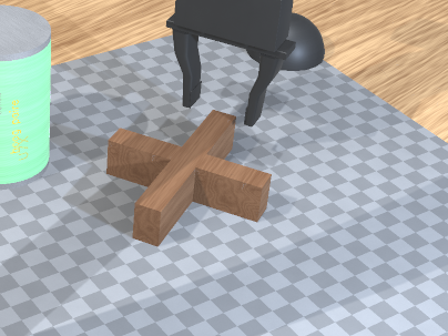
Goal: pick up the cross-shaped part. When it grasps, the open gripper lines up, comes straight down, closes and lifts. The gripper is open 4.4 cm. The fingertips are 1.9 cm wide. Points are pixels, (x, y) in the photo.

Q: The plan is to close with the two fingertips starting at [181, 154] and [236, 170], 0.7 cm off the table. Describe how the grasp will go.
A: It's held firmly, and lifts cleanly.
